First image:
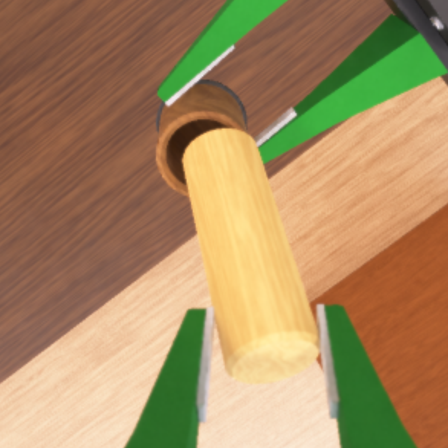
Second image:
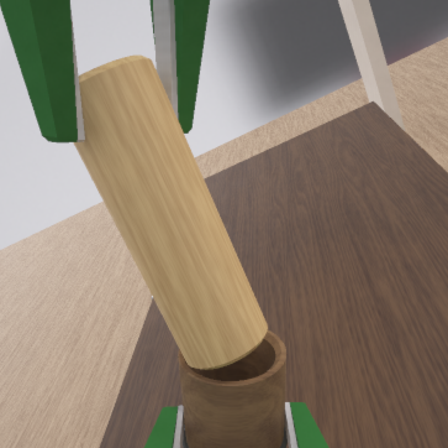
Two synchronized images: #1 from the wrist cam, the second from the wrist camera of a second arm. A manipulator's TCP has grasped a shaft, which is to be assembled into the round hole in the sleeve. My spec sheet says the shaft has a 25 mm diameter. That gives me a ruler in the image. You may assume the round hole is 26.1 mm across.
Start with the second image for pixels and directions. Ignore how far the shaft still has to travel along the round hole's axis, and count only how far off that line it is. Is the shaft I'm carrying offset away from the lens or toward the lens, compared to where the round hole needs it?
It's offset toward the lens.
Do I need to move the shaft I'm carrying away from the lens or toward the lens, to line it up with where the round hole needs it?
I need to move it away from the lens.
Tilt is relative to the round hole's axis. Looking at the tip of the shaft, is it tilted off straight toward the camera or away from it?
Toward
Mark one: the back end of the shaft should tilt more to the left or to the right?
right
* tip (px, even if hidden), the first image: (219, 153)
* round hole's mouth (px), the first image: (204, 156)
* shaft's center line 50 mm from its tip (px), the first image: (253, 278)
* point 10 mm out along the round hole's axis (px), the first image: (205, 168)
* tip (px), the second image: (228, 346)
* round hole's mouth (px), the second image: (232, 350)
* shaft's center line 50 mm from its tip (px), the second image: (149, 179)
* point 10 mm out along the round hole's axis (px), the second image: (231, 321)
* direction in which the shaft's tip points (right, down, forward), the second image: [0.39, 0.86, 0.33]
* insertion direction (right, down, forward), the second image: [0.02, 0.87, 0.49]
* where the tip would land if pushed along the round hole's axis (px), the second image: (229, 362)
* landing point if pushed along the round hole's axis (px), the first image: (219, 147)
